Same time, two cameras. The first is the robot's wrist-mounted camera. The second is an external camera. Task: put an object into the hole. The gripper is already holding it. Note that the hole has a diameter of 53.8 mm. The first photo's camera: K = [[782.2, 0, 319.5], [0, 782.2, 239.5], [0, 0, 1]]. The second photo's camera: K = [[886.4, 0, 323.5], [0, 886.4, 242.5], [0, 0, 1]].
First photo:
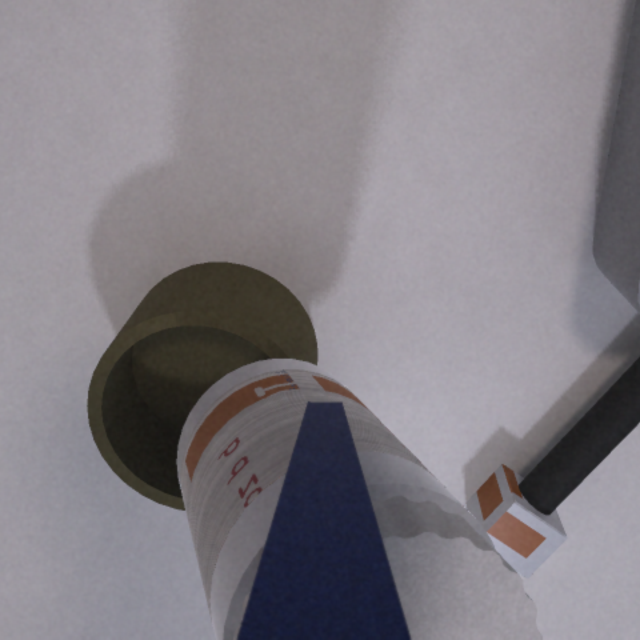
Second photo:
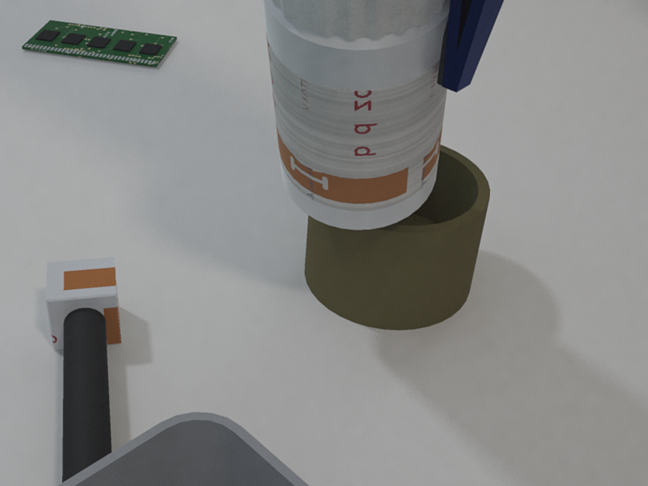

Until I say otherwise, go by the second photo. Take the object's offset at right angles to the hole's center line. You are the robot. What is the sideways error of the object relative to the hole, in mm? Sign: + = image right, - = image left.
-14.1 mm
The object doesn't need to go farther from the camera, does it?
Yes, it does.
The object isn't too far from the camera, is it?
No, it isn't.
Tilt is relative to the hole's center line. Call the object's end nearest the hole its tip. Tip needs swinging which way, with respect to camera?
Toward the camera.
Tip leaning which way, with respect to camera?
Away from the camera.
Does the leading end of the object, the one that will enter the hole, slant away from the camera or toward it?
away
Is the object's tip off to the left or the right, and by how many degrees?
The right, 3°
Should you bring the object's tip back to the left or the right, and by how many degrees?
The left, 3°
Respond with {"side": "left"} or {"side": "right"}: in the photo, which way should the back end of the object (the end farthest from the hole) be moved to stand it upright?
{"side": "right"}
